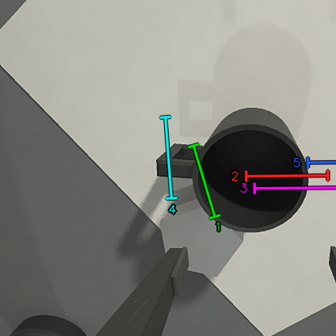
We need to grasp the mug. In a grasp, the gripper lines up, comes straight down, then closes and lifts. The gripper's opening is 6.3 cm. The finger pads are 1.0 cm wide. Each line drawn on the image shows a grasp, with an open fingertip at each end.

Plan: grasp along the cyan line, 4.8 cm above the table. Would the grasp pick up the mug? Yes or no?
Yes
